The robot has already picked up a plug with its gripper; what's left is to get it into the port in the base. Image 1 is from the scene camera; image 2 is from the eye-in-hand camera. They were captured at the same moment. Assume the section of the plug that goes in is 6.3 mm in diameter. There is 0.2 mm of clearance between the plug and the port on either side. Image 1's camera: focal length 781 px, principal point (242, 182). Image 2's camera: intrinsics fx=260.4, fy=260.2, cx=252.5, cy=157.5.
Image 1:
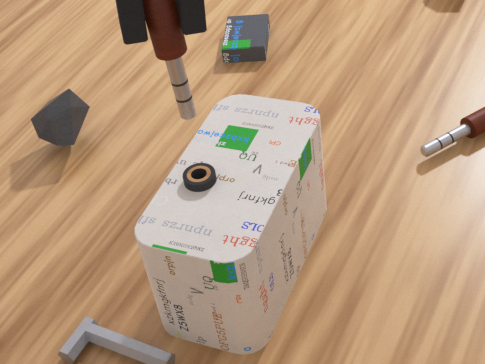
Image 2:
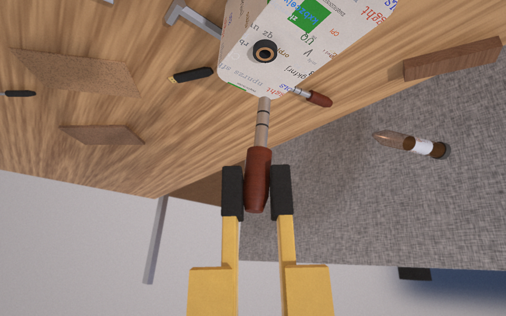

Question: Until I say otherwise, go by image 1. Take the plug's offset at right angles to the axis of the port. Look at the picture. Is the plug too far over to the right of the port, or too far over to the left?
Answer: right

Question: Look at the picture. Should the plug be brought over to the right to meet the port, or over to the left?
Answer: left
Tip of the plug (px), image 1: (189, 116)
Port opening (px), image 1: (198, 173)
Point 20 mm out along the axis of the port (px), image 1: (190, 136)
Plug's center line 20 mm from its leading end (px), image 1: (177, 74)
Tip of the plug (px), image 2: (264, 98)
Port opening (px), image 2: (264, 54)
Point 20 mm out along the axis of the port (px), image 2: (263, 83)
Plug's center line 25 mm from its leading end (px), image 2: (260, 142)
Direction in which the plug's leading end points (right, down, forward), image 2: [0.10, -0.92, 0.39]
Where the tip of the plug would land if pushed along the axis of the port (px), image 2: (266, 54)
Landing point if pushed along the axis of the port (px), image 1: (201, 173)
